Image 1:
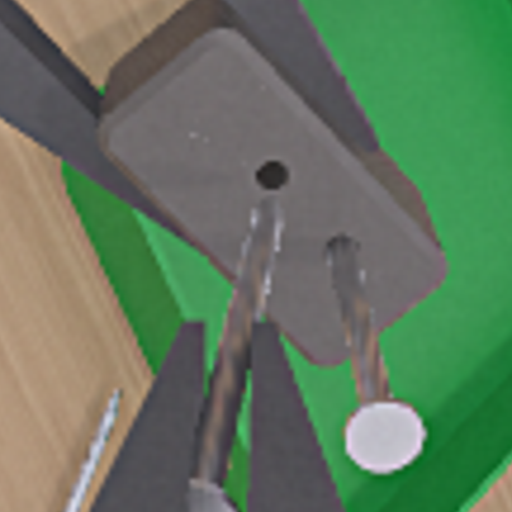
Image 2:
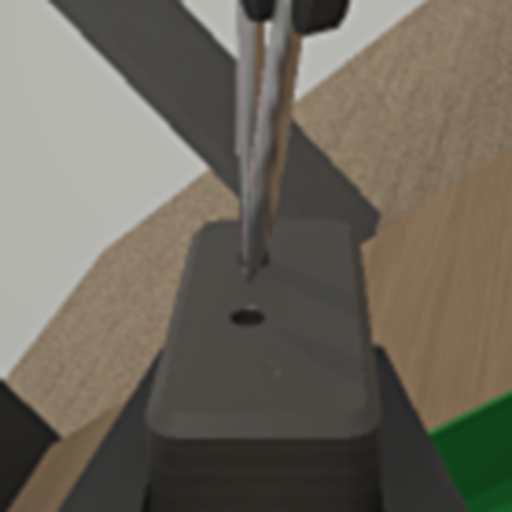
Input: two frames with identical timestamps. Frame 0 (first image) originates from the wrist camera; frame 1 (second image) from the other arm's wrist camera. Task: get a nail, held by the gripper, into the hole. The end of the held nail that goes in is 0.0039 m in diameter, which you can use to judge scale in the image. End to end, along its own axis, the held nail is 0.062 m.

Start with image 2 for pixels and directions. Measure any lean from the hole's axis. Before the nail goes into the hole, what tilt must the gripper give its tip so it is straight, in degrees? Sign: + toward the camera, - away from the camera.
+6°
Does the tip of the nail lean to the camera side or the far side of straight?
It leans to the far side, by 6°.
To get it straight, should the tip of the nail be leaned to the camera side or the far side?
Lean it 6° to the camera side.
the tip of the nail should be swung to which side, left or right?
right
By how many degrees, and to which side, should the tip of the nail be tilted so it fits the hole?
8° to the right
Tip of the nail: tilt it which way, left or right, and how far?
8° to the right
